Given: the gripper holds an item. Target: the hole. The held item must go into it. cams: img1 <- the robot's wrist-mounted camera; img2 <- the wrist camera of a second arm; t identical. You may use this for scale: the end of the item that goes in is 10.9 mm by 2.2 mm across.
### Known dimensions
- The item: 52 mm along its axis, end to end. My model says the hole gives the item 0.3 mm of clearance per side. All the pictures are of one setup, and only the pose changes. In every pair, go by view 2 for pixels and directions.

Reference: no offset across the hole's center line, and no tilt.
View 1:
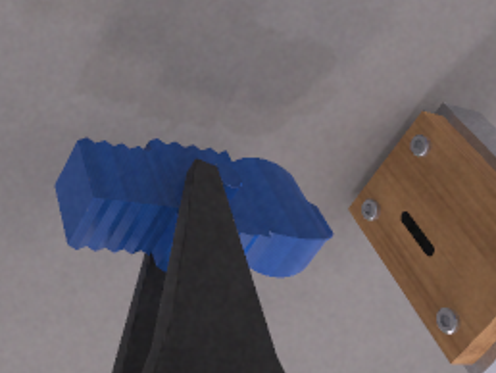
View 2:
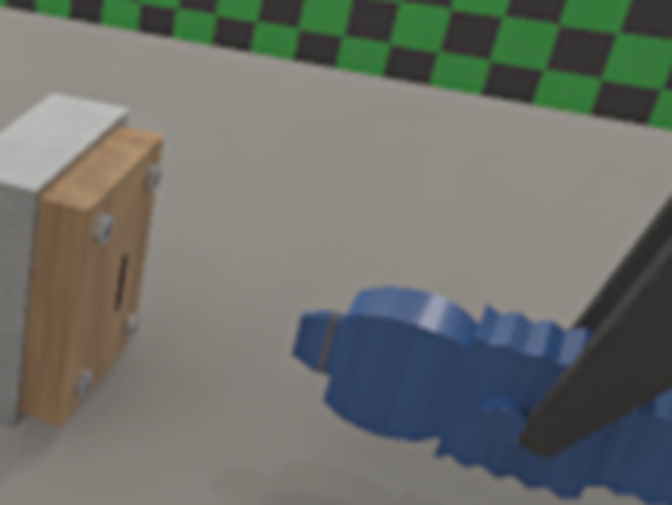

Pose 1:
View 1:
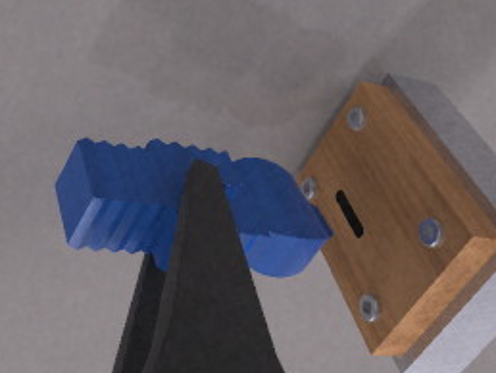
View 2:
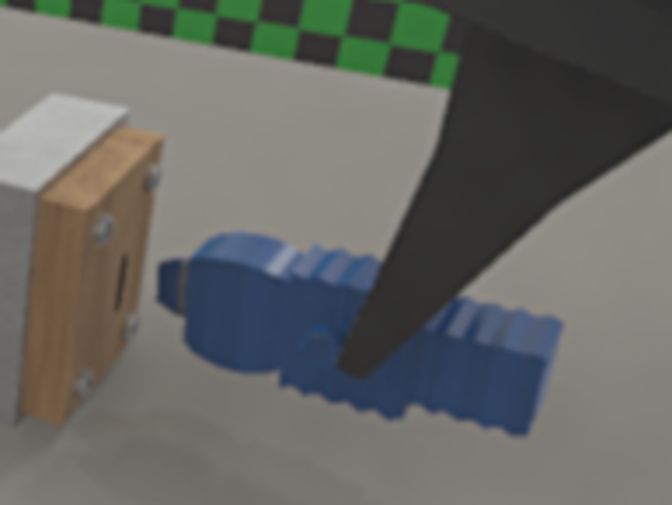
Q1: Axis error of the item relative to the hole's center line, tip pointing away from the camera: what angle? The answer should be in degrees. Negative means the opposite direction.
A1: 6

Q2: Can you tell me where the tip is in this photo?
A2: (158, 281)

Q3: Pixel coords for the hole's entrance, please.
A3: (121, 282)
